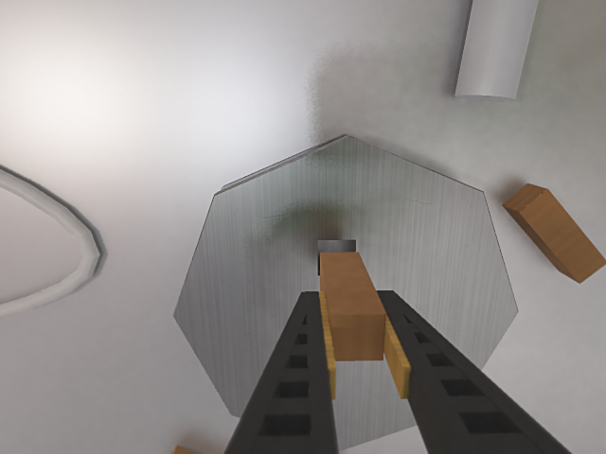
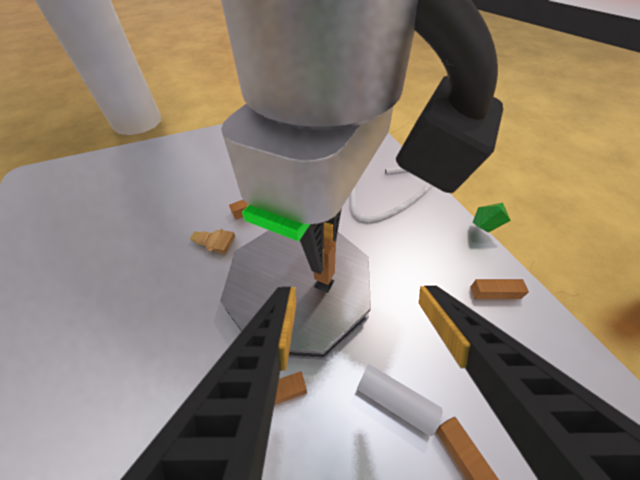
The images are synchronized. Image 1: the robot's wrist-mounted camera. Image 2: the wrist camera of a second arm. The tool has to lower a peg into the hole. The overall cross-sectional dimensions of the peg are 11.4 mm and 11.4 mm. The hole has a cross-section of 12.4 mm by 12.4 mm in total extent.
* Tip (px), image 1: (338, 269)
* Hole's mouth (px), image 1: (336, 258)
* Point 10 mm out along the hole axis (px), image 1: (339, 269)
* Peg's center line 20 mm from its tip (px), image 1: (347, 300)
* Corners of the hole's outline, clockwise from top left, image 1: (317, 240), (356, 239), (354, 275), (317, 275)
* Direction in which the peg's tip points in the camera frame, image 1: [0.00, -0.29, 0.96]
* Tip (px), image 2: (324, 276)
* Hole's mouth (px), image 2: (324, 283)
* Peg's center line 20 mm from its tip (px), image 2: (324, 260)
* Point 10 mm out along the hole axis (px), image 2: (324, 276)
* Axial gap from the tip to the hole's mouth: 11 mm
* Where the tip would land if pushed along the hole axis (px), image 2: (324, 283)
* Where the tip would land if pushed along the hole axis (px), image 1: (335, 257)
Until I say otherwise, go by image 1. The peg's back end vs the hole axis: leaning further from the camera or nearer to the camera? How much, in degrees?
0°
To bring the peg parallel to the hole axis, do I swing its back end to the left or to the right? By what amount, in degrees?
0°
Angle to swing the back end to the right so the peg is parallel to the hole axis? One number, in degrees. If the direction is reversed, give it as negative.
0
